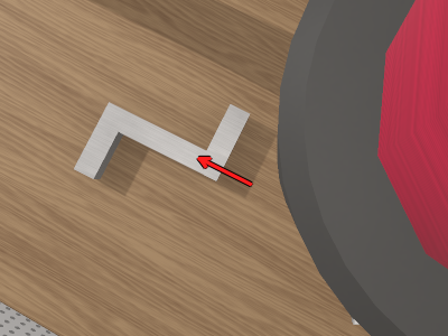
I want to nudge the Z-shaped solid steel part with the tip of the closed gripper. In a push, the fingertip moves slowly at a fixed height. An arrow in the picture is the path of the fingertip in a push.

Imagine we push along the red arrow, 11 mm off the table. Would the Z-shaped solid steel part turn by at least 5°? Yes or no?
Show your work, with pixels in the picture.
The push goes from [250, 184] to [199, 158].
In the picture, it goes mostly left.
The center of mass is at [163, 142].
The push's line passes through the center of mass.
Pushing left, through the center of mass, slides it with almost no turn.
Answer: No
